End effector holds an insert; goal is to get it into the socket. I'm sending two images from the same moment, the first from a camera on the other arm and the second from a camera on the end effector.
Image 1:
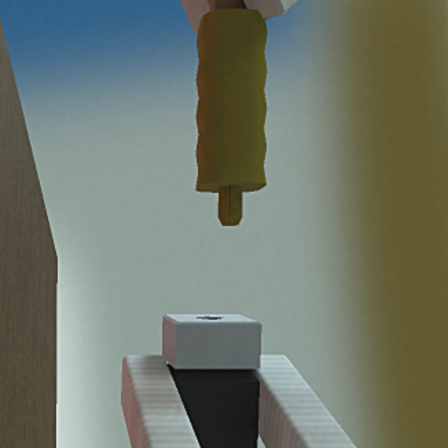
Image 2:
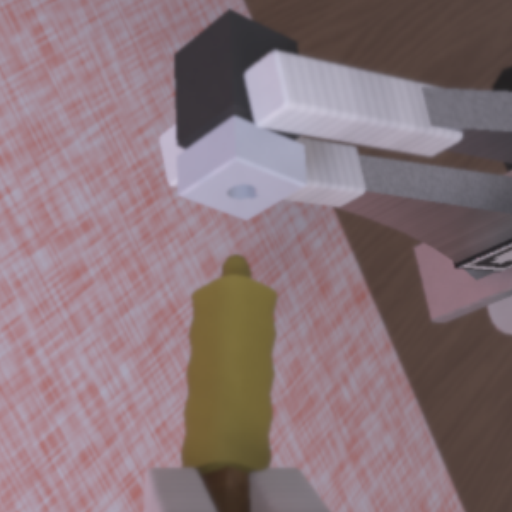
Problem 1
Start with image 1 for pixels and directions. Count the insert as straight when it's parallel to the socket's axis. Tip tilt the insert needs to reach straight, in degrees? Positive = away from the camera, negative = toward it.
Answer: +6.6°
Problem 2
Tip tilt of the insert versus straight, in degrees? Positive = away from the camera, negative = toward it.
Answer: -6.6°
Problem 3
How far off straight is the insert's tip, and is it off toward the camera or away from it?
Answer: 6.6°, toward the camera
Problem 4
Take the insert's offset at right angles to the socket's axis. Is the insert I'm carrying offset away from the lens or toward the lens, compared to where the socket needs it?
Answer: It's offset away from the lens.
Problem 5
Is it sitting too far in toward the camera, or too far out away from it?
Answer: Too far out away from it
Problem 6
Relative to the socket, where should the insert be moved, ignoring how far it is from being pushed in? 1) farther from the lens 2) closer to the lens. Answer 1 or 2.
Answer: 2
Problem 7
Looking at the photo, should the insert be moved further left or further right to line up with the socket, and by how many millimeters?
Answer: Further left, 3 mm
